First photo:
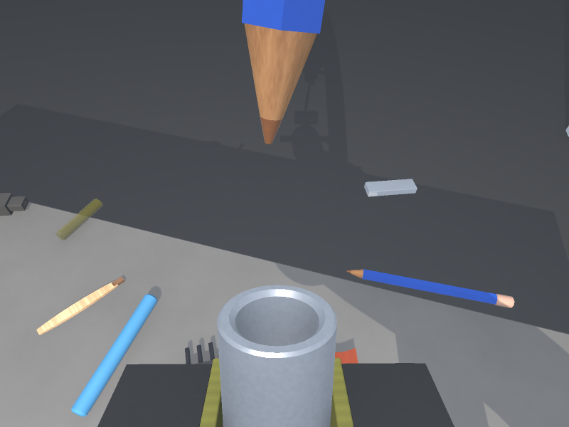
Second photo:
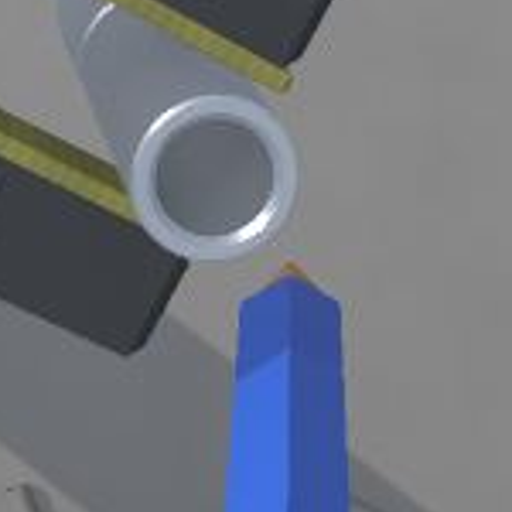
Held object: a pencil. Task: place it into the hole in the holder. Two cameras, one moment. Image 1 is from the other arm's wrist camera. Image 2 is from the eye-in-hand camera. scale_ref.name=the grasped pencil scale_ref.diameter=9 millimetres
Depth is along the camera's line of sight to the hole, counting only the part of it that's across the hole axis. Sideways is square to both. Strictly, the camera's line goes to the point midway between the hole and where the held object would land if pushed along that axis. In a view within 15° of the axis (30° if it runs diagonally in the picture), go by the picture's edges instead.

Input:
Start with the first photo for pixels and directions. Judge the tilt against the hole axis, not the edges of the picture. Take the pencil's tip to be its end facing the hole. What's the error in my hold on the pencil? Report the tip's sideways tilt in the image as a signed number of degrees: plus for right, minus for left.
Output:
-6°
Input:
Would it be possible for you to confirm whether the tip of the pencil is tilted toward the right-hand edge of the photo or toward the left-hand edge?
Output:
It is tilted toward the left-hand edge.
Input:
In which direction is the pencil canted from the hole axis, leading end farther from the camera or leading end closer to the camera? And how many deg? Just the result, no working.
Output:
11° farther
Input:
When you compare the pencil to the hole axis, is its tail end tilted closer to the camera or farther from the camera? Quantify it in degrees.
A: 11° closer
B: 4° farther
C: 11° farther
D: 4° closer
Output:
A
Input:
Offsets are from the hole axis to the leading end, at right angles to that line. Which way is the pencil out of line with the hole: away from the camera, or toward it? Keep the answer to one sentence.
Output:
It is out of line away from the camera.
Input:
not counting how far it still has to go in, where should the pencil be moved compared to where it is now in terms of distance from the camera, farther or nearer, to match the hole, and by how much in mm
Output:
nearer, 2 mm
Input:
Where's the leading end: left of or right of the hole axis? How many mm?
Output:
1 mm left
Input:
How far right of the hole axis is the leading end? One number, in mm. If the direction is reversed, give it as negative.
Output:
-1
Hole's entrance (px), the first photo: (277, 314)
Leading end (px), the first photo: (268, 142)
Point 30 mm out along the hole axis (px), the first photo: (278, 83)
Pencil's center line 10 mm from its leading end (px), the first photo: (278, 54)
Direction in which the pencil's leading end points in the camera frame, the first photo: [-0.13, 0.86, 0.50]
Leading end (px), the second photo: (290, 267)
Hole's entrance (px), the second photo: (216, 181)
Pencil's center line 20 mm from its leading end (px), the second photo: (289, 367)
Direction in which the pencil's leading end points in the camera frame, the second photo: [0.00, -0.54, 0.84]
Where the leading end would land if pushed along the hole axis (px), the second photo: (238, 179)
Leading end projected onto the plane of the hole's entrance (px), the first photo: (269, 306)
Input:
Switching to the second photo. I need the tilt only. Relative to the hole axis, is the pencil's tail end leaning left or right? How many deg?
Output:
11° left
